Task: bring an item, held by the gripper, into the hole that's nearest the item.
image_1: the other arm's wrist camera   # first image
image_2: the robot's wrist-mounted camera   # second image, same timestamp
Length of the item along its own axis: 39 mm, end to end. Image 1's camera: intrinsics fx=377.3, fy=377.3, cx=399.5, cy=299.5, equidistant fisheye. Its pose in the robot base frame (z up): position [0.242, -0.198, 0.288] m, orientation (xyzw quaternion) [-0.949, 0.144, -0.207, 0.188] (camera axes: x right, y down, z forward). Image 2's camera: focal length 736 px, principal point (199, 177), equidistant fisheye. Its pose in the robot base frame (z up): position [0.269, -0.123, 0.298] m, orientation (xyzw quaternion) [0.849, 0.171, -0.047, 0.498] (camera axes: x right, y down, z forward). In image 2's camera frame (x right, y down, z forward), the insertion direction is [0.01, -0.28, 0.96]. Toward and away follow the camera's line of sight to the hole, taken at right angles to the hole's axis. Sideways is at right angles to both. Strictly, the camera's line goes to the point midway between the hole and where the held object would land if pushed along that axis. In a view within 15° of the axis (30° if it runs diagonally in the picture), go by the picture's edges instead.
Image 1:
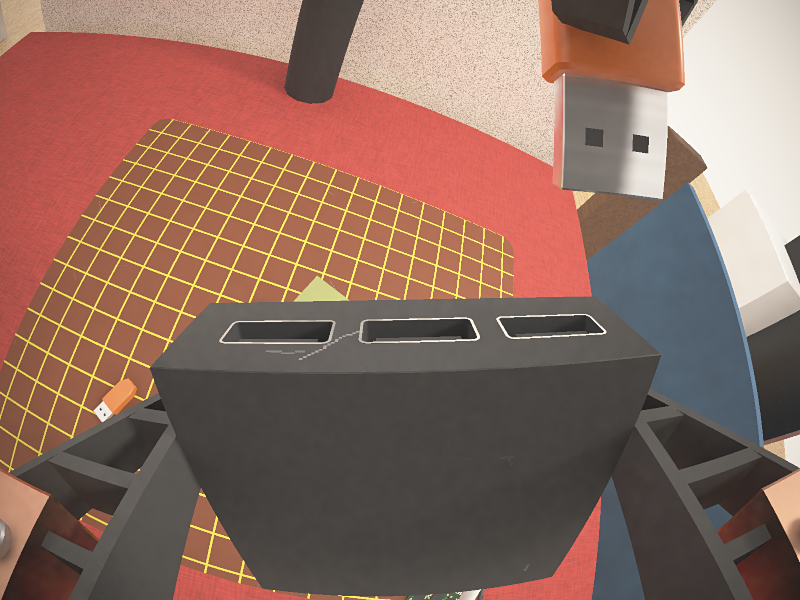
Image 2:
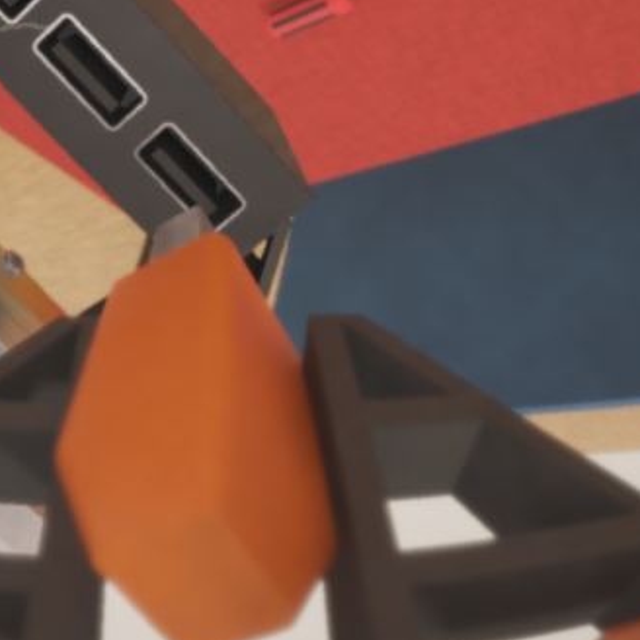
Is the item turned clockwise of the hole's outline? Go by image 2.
Yes.

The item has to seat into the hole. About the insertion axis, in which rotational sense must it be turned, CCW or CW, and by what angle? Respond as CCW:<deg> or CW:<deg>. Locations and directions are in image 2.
CCW:13

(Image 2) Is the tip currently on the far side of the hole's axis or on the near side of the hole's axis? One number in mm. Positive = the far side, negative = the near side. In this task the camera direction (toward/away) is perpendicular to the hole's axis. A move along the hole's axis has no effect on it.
4

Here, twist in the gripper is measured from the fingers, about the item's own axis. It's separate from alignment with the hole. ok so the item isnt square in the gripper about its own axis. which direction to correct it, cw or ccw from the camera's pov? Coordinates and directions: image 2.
cw

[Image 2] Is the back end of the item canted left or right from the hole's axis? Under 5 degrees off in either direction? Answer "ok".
ok

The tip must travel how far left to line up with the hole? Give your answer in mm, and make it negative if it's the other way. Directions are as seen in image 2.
2

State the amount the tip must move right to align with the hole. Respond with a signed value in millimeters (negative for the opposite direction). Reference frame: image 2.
-2

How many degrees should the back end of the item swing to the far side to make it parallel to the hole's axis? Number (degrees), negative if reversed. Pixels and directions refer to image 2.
1
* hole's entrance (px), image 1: (552, 325)
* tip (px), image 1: (607, 192)
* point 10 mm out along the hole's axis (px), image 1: (564, 244)
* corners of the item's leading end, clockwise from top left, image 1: (551, 185), (646, 194), (663, 201), (560, 190)
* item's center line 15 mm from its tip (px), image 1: (610, 57)
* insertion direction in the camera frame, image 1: [0.00, 0.92, 0.39]
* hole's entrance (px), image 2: (190, 179)
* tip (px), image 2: (210, 269)
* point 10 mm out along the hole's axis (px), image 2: (188, 207)
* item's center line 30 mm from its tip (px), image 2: (203, 475)
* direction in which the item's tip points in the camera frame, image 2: [0.03, -0.27, 0.96]
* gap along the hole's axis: 16 mm
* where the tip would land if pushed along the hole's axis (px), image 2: (209, 211)
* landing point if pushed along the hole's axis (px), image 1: (585, 328)
